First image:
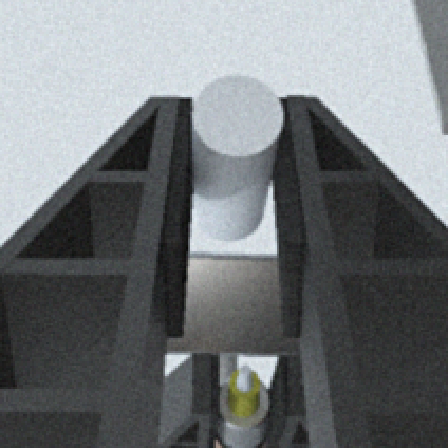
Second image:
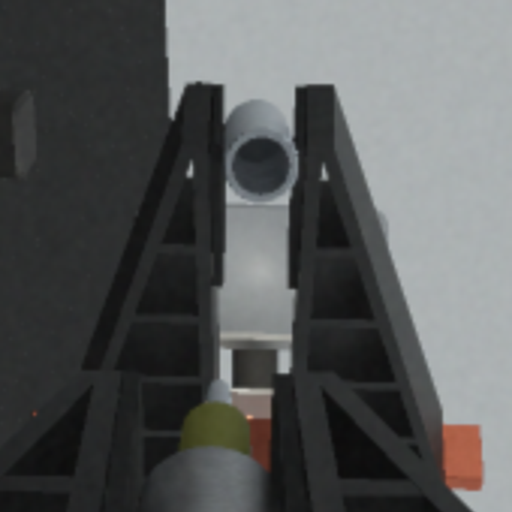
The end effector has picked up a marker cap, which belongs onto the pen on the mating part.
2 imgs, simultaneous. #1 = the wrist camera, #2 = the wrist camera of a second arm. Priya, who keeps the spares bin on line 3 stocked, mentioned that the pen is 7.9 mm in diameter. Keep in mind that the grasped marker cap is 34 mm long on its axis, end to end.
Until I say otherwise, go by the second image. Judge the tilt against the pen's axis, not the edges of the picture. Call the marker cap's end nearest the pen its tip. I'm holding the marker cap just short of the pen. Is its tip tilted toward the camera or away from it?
Toward the camera.
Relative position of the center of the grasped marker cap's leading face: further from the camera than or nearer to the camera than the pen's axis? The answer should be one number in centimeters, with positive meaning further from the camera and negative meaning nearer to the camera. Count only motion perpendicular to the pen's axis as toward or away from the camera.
-0.69
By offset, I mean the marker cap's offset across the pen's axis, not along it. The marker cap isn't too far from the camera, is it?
No, it isn't.
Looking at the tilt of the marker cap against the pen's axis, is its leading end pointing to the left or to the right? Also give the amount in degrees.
right, 1°
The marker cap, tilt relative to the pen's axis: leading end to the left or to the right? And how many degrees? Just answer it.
right, 1°
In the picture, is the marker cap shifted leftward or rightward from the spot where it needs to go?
It's shifted rightward.
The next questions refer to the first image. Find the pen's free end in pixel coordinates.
(245, 370)
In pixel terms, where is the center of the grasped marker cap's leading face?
(228, 207)
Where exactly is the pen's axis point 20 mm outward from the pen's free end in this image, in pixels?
(248, 341)
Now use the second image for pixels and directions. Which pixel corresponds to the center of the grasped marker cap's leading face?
(261, 166)
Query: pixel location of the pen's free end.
(219, 389)
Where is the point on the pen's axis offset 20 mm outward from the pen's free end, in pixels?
(224, 321)
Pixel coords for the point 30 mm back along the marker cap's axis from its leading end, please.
(256, 136)
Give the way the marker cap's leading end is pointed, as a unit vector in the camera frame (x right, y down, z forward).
[-0.03, 0.36, -0.93]
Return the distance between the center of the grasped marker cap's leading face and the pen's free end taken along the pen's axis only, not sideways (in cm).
6.69 cm
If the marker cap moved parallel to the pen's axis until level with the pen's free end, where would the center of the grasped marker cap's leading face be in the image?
(258, 334)
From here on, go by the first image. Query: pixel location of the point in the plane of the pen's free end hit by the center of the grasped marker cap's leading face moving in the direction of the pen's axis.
(226, 339)
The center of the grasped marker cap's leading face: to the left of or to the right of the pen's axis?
left
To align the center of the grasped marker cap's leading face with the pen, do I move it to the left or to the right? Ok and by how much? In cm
right, 0.45 cm
